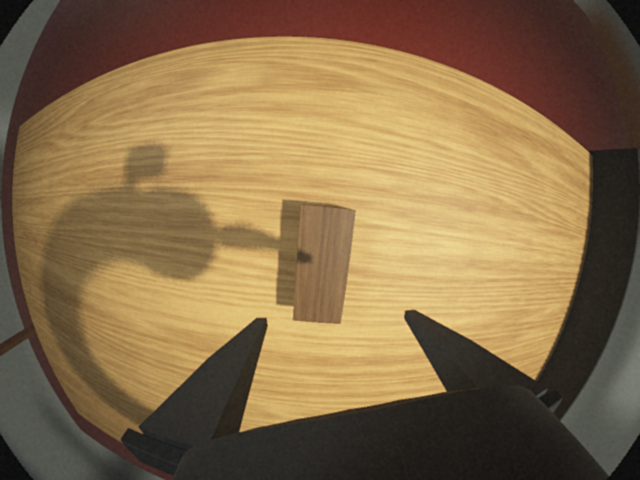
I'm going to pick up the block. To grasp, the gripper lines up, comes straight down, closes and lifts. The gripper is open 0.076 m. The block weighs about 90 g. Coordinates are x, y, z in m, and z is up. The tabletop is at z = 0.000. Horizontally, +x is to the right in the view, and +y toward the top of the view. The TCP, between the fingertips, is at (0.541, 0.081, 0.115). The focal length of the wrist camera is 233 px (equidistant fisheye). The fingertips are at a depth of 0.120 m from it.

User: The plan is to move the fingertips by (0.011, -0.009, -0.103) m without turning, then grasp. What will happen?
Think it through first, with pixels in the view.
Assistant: Open fingertips: (299, 276) and (376, 273)
Their height above the table: 0.012 m
Way in: a finger hits the block at (294, 285).
Answer: A finger hits the block on the way in.

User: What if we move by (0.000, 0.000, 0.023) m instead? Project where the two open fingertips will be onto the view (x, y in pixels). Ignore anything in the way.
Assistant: (258, 345) and (420, 335)
